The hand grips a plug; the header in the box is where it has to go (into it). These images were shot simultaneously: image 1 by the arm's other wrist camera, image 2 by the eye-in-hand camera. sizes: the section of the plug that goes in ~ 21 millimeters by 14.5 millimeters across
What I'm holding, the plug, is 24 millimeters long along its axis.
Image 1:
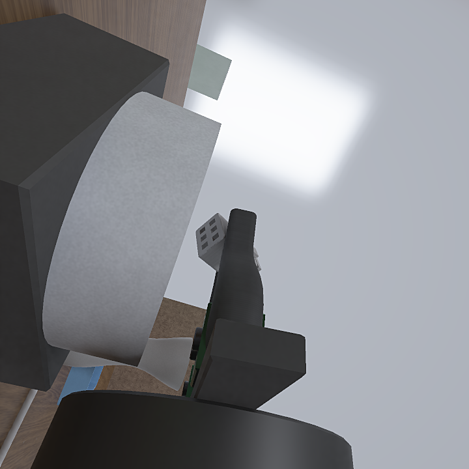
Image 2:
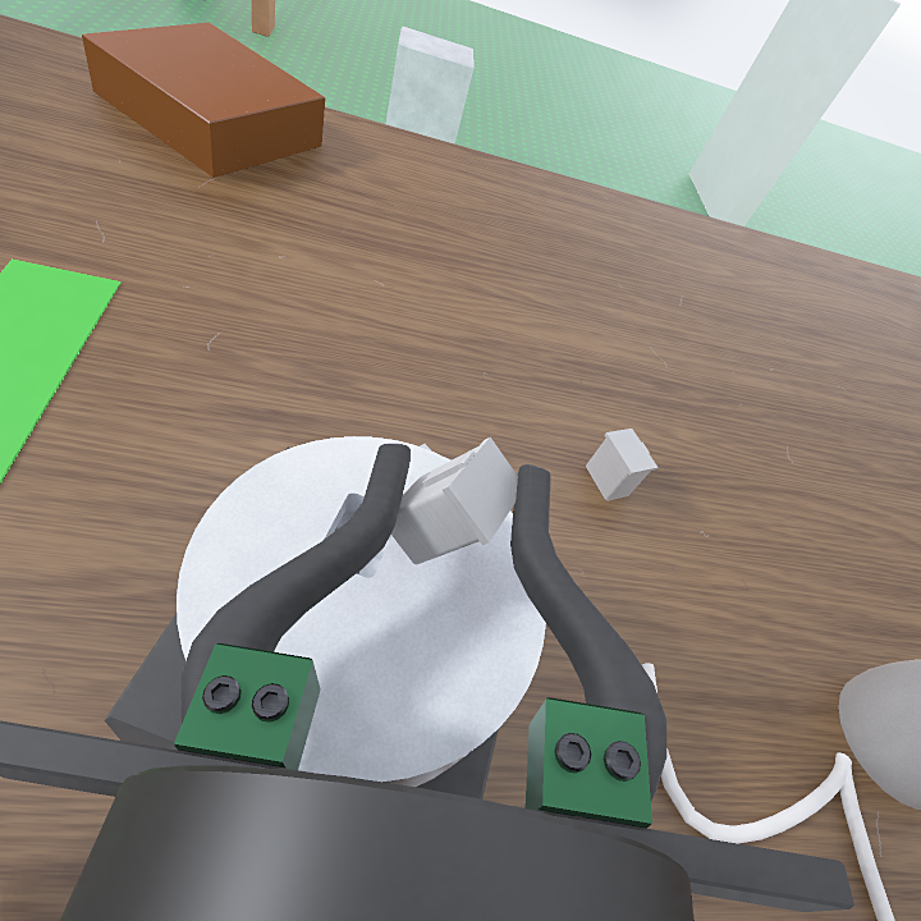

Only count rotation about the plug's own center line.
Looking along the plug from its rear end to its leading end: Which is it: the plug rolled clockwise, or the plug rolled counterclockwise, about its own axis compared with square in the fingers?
Clockwise
